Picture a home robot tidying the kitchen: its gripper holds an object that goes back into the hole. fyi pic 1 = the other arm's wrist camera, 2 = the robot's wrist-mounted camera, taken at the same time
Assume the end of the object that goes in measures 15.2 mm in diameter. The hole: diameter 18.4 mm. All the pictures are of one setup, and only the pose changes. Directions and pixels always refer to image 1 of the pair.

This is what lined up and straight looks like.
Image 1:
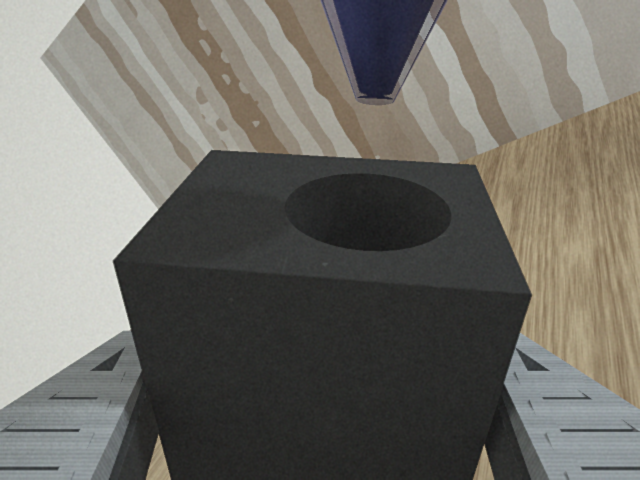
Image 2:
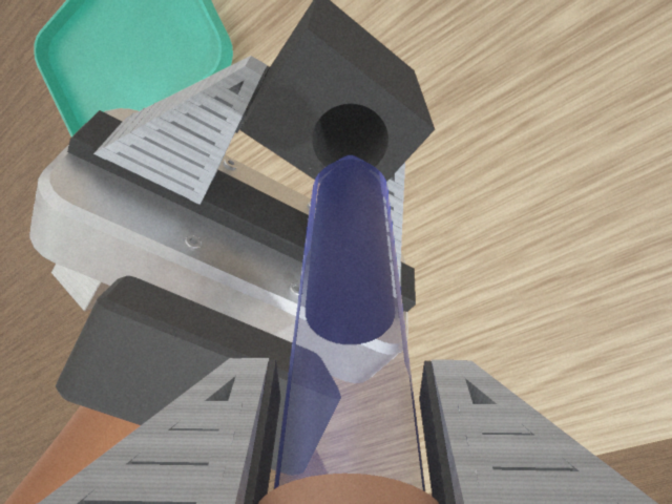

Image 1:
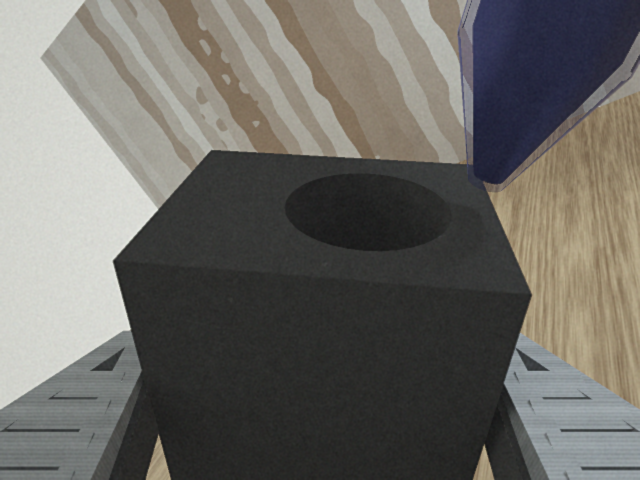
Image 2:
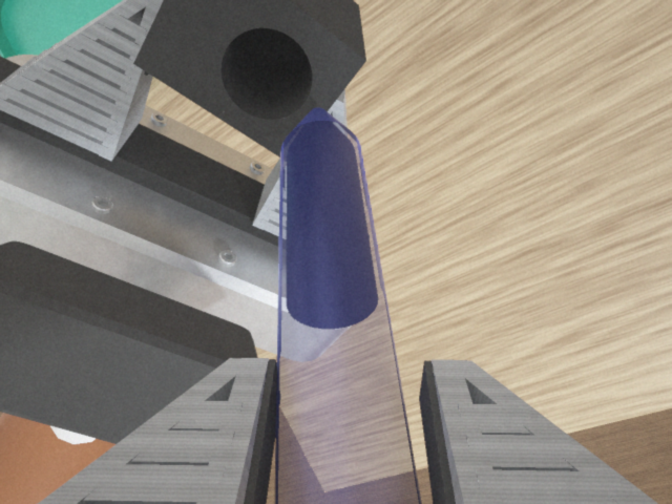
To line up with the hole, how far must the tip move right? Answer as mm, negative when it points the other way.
-12.2
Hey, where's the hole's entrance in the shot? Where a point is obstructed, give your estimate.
(367,206)
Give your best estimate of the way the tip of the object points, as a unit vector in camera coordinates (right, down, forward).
[-0.15, 0.79, 0.60]

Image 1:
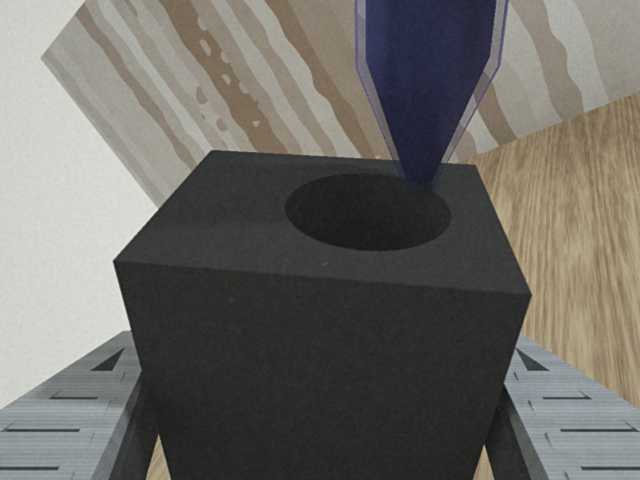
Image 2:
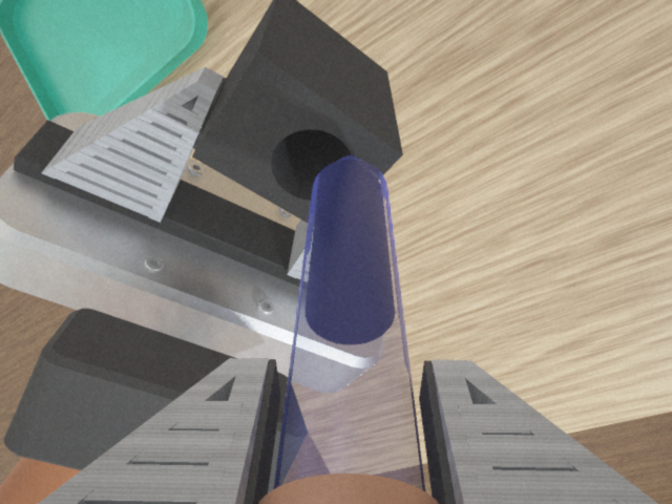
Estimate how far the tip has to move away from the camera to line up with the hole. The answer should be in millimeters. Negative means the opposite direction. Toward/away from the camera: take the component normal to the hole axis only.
-6.4
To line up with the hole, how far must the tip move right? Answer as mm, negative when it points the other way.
-5.7
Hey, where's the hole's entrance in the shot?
(367,206)
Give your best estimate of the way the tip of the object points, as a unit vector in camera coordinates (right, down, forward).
[0.05, 0.88, 0.47]

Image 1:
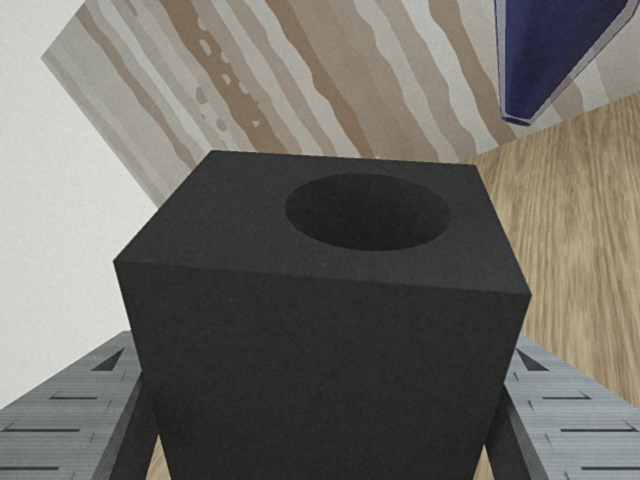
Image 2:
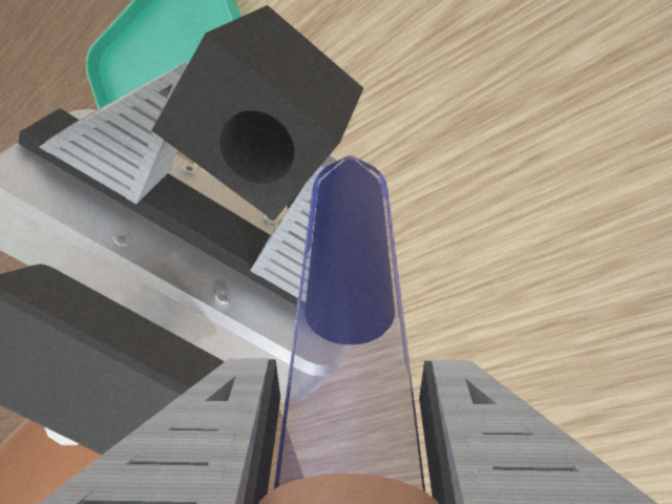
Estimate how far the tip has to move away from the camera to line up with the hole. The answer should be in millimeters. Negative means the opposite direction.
-17.6
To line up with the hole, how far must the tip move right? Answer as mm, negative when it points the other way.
-15.4
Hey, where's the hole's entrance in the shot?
(367,206)
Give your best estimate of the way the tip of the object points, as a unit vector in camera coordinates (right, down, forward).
[-0.16, 0.85, 0.50]

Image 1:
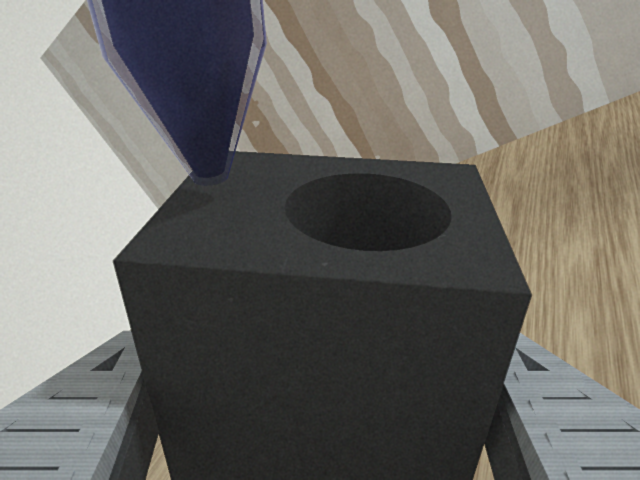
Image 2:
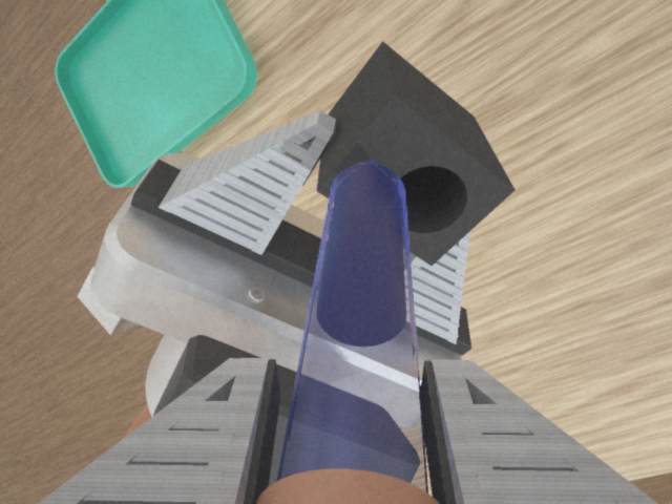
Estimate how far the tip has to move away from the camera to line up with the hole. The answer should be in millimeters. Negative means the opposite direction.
-2.6
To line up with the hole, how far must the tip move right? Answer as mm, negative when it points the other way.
17.3
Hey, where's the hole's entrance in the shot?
(367,206)
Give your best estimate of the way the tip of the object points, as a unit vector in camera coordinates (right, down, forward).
[0.04, 0.84, 0.54]

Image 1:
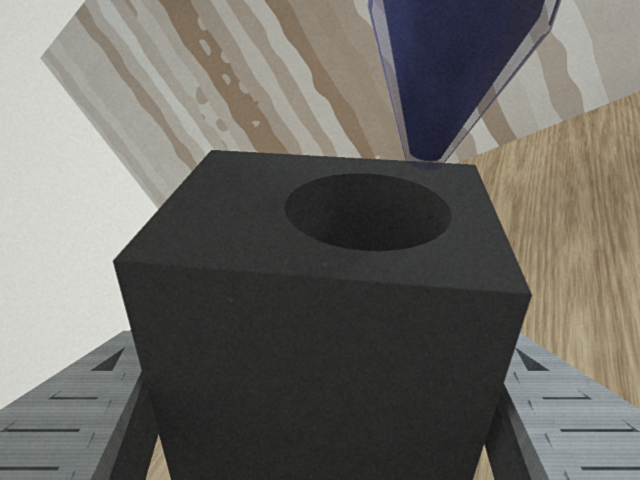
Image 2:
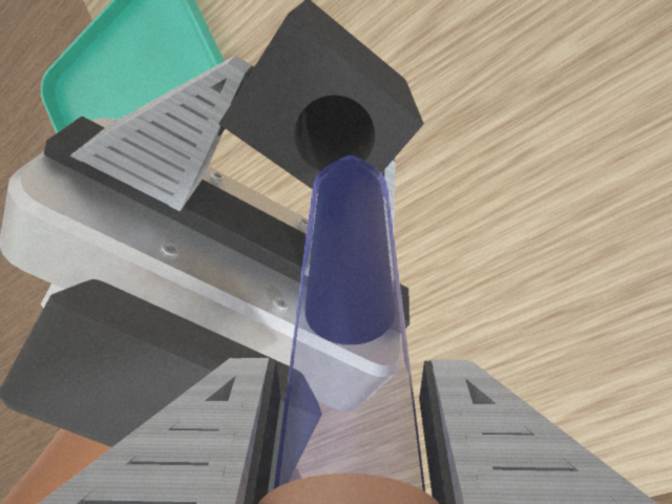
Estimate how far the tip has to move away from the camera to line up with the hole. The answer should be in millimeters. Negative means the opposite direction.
0.7
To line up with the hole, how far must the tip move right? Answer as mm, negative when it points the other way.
-5.5
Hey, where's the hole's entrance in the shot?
(367,206)
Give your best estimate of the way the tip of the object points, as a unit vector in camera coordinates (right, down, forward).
[-0.07, 0.81, 0.59]
